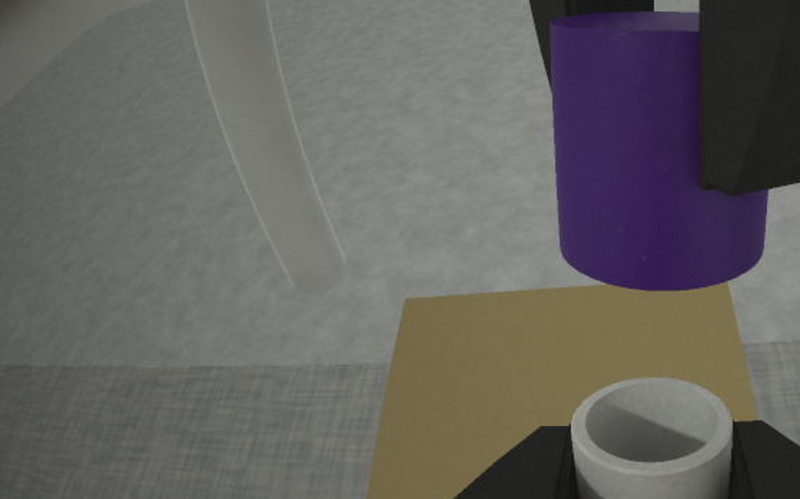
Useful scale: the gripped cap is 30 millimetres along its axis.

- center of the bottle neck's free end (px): [651, 419]
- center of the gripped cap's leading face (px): [661, 243]
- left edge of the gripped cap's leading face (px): [561, 243]
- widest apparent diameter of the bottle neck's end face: 156 px
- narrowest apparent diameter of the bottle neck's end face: 92 px
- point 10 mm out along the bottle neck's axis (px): [650, 362]
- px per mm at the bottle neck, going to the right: 6.8
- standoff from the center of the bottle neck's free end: 26.4 mm
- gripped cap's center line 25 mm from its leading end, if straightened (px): [659, 54]
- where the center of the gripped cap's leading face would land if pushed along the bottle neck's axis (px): [664, 405]

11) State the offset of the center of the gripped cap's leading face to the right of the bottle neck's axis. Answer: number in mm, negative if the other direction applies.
1.9

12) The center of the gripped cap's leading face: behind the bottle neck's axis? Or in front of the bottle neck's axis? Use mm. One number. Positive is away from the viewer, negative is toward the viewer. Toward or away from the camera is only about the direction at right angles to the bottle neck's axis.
3.6

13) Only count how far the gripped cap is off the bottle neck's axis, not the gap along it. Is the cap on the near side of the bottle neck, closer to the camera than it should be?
No

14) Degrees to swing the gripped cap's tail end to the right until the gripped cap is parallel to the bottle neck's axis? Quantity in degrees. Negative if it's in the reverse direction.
-1

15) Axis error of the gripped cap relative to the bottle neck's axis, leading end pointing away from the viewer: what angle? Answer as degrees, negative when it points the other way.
3

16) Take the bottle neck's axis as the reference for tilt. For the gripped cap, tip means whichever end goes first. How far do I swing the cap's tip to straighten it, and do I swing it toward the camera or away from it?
3°, toward the camera
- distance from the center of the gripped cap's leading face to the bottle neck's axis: 4.1 mm
